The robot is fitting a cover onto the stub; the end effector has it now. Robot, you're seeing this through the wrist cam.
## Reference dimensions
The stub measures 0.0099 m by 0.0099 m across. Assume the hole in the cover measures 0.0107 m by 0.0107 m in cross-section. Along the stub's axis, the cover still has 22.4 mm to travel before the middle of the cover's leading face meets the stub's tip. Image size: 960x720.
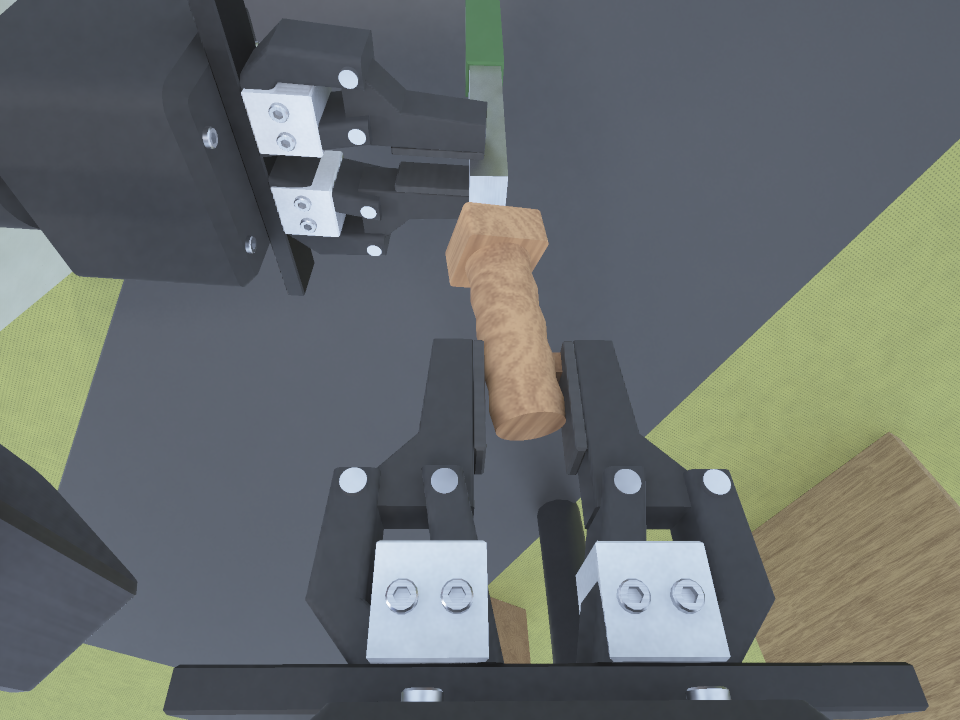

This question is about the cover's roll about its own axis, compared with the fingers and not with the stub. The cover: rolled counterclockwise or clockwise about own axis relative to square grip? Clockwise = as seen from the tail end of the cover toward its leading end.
Clockwise
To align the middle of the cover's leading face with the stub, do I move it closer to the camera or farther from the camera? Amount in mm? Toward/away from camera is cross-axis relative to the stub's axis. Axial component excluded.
Farther, 6.1 mm
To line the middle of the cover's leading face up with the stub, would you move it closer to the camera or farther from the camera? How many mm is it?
Farther, 6.1 mm
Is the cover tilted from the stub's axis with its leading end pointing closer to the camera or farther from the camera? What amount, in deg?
Closer, 7°
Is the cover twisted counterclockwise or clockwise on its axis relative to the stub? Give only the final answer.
Clockwise
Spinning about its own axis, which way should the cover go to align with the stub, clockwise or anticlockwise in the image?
It should go anticlockwise.
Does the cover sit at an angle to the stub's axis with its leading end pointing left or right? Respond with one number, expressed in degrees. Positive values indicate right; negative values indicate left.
-7
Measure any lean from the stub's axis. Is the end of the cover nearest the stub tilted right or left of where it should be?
left
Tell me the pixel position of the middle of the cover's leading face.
[491, 232]
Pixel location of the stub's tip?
[488, 191]
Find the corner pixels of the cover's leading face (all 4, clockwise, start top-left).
[464, 200], [542, 209], [514, 260], [443, 254]
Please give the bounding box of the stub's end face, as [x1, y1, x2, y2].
[469, 175, 508, 206]
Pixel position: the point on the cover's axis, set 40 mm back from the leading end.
[522, 384]
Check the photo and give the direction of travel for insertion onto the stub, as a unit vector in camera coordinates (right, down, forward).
[-0.01, -0.81, 0.58]
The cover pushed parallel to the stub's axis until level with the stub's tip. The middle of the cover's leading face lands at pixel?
[489, 172]
